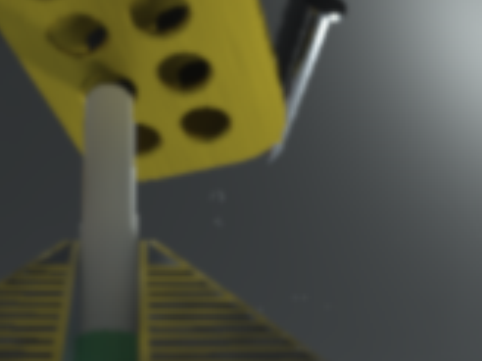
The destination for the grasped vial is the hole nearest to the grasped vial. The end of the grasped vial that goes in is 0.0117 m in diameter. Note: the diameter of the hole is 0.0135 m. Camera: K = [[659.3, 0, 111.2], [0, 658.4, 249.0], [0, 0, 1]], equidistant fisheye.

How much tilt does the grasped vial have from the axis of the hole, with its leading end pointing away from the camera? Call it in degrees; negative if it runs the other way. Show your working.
If it were straight, the grasped vial would be seen about 45° from end-on
It's seen about 45° from end-on
Its back end leans 45 - 45 = 0°
Answer: 0
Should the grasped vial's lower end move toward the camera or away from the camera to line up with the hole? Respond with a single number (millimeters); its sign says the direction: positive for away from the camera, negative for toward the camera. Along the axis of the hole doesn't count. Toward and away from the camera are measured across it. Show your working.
Leading end at x=108, y=99, hole at x=109, y=93
Gap along the axis ≈ 4.2 mm
Pushed straight in, it lands at x=109, y=88
Its miss has a component of 5.3 px toward the camera
Scale that way ≈ 2.79 px/mm
Offset = 5.3 / 2.79 = 1.9 mm
Answer: 1.9
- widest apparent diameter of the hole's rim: 53 px
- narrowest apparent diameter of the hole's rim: 37 px
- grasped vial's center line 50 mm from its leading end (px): x=108, y=275
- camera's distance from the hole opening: 16.9 cm
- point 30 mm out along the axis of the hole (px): x=105, y=186
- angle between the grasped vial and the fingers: 19 deg
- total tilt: 1 deg
